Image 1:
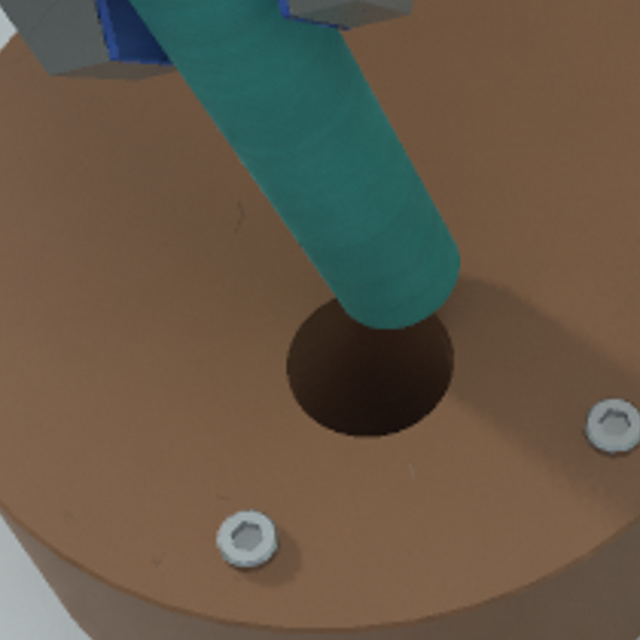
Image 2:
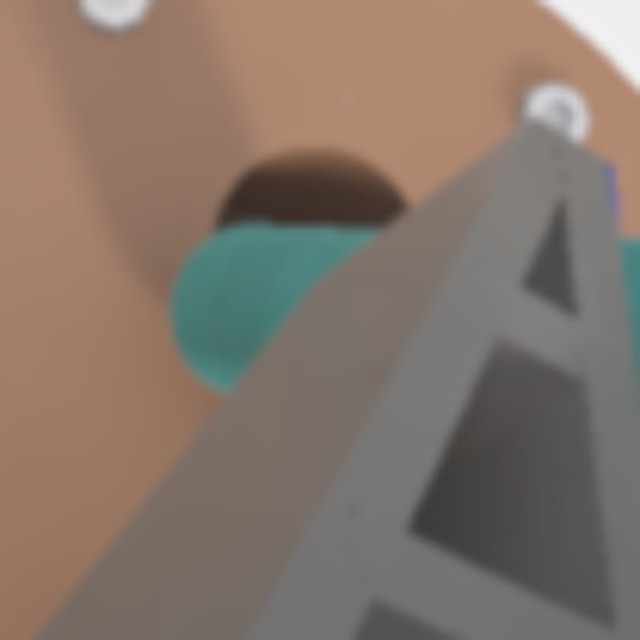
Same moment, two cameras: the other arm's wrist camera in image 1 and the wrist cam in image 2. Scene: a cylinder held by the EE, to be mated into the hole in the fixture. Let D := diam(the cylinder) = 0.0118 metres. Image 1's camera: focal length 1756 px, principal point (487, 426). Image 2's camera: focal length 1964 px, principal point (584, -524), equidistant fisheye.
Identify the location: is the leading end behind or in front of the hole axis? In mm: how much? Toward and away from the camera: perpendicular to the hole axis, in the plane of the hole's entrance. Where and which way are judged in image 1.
6.4 mm behind
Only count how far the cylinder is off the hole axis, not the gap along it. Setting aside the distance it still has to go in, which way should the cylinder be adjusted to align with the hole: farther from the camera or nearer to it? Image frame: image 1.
Nearer
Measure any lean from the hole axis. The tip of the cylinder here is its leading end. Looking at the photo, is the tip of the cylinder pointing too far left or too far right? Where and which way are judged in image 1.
It's pointing too far right.
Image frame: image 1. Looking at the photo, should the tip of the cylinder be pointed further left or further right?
It should be pointed further left.
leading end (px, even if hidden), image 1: (403, 281)
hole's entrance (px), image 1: (370, 362)
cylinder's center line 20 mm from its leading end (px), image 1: (327, 159)
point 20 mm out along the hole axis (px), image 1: (348, 244)
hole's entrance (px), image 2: (319, 252)
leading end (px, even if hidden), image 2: (241, 309)
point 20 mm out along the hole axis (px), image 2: (406, 220)
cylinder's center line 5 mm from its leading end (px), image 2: (273, 314)
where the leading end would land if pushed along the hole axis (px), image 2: (232, 312)
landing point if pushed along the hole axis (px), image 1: (405, 295)
